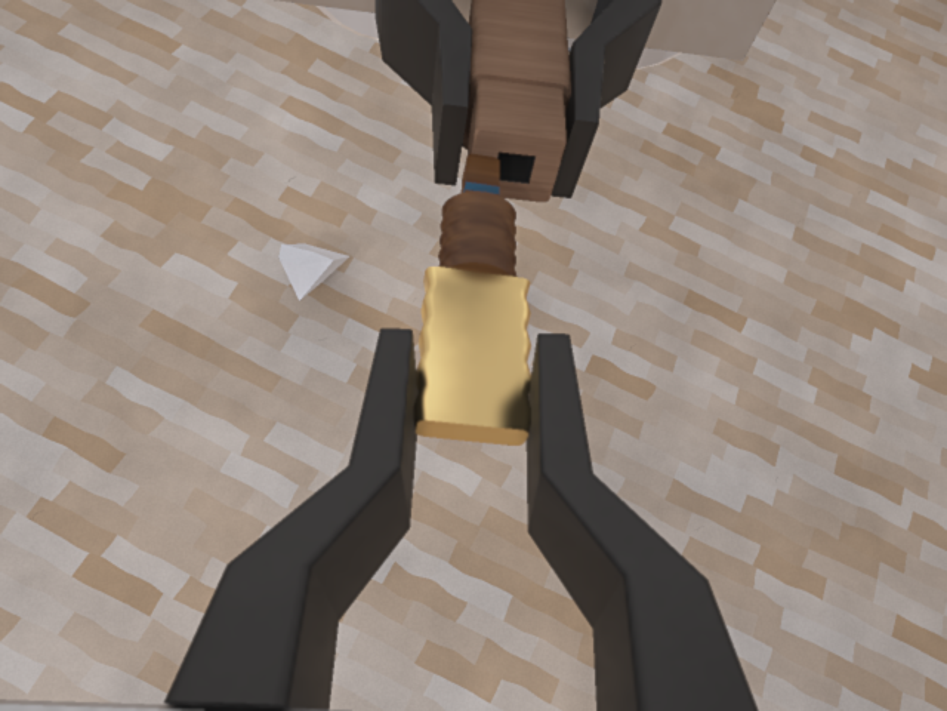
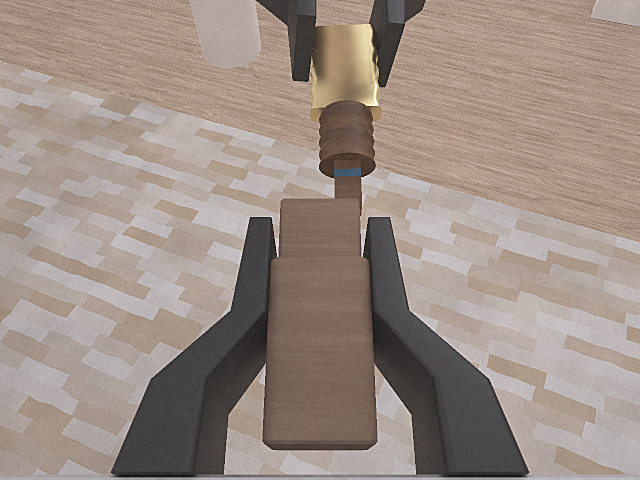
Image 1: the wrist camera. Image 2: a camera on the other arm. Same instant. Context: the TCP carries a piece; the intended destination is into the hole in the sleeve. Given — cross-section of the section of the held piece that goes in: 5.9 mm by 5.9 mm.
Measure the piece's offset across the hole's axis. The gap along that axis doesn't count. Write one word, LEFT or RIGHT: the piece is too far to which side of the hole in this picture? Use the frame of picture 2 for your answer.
RIGHT
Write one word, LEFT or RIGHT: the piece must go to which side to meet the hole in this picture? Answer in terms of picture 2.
LEFT
